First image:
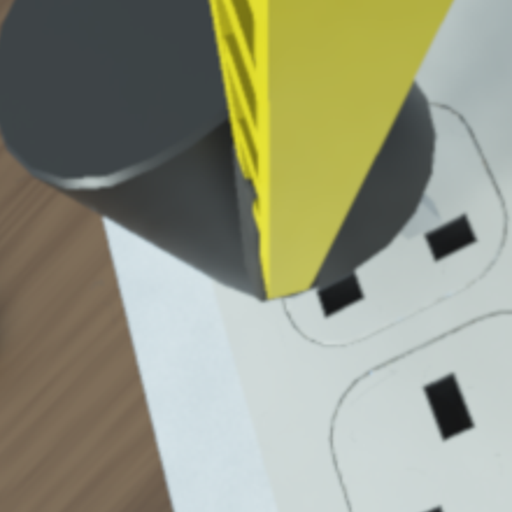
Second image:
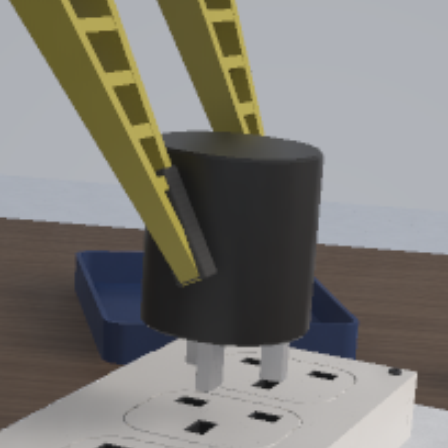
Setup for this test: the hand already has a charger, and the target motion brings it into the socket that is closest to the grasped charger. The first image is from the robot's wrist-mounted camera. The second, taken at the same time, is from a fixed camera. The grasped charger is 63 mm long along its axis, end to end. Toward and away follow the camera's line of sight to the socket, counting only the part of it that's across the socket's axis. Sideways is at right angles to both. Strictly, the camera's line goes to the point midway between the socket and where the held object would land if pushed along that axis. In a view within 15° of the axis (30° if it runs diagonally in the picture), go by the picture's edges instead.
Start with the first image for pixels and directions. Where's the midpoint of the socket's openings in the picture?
(376, 221)
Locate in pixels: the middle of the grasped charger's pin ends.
(346, 205)
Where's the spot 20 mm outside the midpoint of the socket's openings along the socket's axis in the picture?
(328, 179)
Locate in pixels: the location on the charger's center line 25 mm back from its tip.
(277, 147)
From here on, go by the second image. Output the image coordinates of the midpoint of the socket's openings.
(213, 418)
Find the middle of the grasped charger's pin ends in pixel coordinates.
(220, 381)
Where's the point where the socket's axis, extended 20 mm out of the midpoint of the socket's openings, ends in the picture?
(217, 347)
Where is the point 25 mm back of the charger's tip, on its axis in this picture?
(226, 290)
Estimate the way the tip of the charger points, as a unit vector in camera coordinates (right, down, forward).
[-0.08, 0.96, 0.29]
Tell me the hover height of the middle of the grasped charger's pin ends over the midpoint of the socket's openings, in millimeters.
10.8
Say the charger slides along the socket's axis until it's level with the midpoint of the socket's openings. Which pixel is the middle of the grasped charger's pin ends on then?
(218, 419)
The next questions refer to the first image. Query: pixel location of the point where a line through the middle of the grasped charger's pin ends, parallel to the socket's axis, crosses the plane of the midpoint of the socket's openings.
(371, 227)
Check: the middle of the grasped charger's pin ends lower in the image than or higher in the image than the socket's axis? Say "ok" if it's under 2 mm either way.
ok
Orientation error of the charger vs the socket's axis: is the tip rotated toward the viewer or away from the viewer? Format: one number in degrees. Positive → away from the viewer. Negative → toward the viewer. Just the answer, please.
0.0
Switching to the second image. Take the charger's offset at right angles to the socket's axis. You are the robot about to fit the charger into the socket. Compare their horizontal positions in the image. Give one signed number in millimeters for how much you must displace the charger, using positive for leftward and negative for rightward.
+1.4 mm
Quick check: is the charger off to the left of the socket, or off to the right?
It's off to the right.
